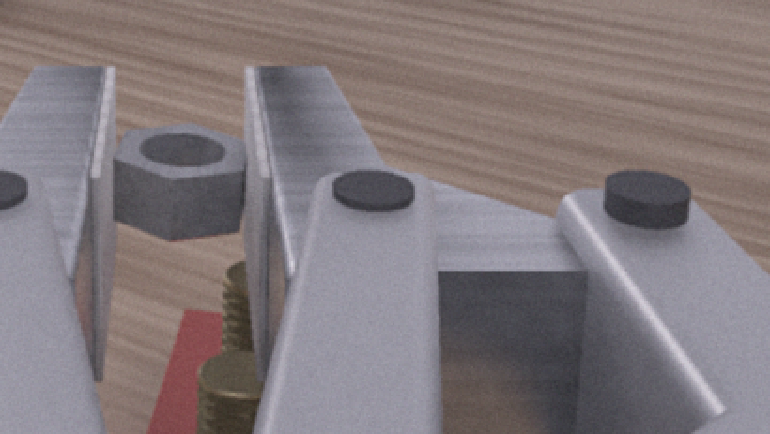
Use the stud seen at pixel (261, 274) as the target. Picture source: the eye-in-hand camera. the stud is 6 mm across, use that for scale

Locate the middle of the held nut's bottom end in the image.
(179, 212)
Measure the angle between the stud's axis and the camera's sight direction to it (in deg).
64°
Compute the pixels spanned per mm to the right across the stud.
13.1
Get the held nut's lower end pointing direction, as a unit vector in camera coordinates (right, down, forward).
[-0.05, 0.97, 0.25]
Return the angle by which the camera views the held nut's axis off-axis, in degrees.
65°
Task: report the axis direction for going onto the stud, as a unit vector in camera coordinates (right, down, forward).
[-0.02, 0.97, 0.22]
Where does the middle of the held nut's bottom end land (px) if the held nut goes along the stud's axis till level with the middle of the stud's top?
(178, 274)
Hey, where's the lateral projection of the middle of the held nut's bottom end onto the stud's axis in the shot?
(263, 213)
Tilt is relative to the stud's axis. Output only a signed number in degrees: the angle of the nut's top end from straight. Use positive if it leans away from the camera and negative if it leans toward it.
-2
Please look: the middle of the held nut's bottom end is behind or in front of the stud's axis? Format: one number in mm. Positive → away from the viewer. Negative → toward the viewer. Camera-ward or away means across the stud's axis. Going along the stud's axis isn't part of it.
-0.4
